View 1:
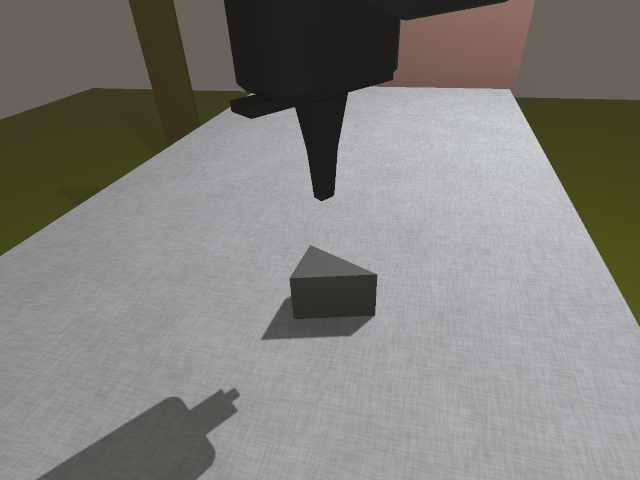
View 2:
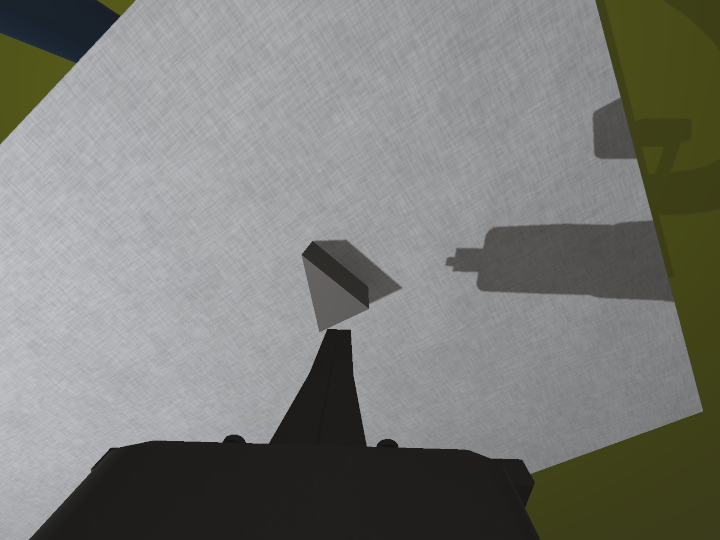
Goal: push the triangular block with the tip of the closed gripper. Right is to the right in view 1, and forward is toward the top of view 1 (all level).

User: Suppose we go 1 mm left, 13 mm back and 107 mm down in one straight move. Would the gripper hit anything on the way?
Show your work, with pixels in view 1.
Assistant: Path of the gripper's tip: (324, 197) to (328, 327)
Height above the table: 117 mm to 10 mm
Nothing is in the way.
Answer: No.
